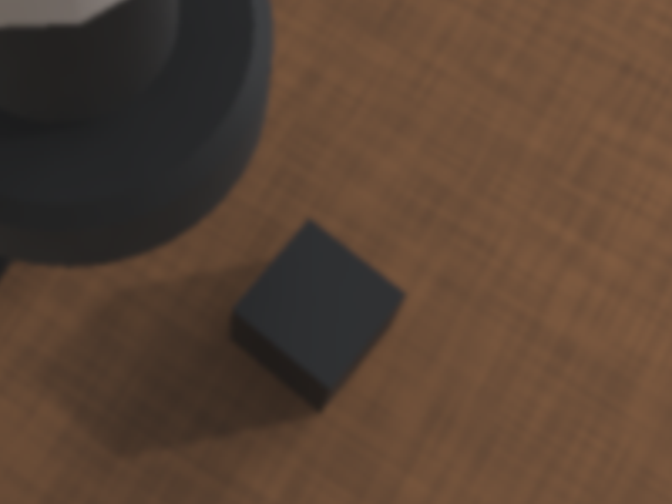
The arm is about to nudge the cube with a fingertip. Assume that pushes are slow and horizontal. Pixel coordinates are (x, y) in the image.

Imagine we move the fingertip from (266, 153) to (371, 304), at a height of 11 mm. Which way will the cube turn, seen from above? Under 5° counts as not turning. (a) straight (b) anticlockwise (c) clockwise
c
